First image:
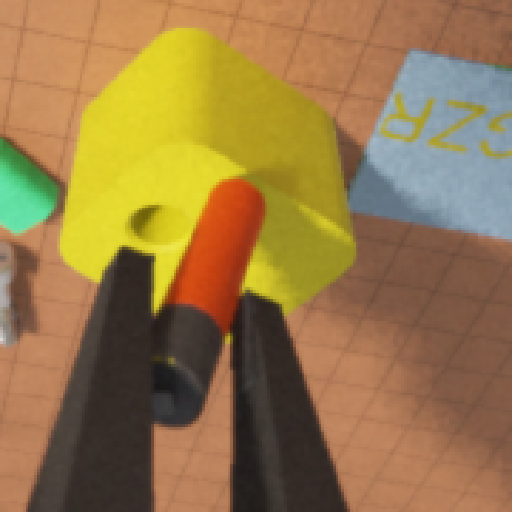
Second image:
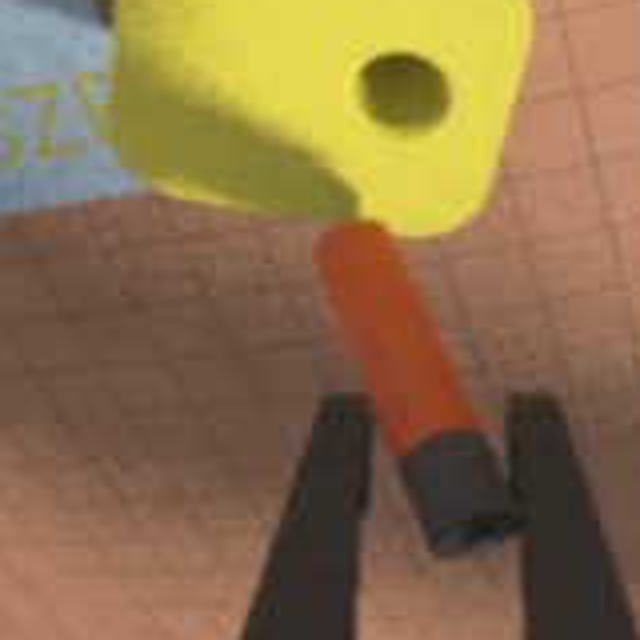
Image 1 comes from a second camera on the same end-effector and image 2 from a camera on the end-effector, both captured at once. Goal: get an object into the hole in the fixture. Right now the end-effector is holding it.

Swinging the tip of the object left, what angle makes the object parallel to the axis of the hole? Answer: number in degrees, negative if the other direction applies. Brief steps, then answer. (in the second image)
Tip at [352, 245]
30 mm back along its center line: [432, 433]
If it were straight, that would be at [336, 425]
The difference has a component of 97.6 px right
At about 9.19 px/mm, that's 97.6 / 9.19 = 10.6 mm
Its rear end leans asin(10.6 / 30) = 21° that way, so its tip points left
Answer: -21
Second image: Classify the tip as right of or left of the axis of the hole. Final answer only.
left
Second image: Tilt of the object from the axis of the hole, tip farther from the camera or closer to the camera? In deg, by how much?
closer, 6°
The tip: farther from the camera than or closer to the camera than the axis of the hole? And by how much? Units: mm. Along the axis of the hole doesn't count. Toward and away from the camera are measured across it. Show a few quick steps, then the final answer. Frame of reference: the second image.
The second image: tip at [352, 245], hole at [398, 95]
The first image: tip at [237, 204], hole at [159, 228]
Let g be the gap along the axis, d the offset away from the second image's camera, and s the offset to the right in the second image
s ≈ -4.4 mm
In the second image it looks 19.5 mm out along the axis: 0.57 g + 0.82 d + 0.02 s = 19.5
In the first image it looks -4.7 mm out along the axis: 0.77 g - 0.55 d - 0.31 s = -4.7
Solving: g = 6.1 mm, d = 19.6 mm
Answer: farther, 19.6 mm
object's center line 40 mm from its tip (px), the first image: [173, 372]
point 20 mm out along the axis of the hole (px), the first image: [153, 326]
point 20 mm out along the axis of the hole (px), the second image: [393, 199]
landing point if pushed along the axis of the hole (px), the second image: [354, 213]
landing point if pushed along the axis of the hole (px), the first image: [236, 176]
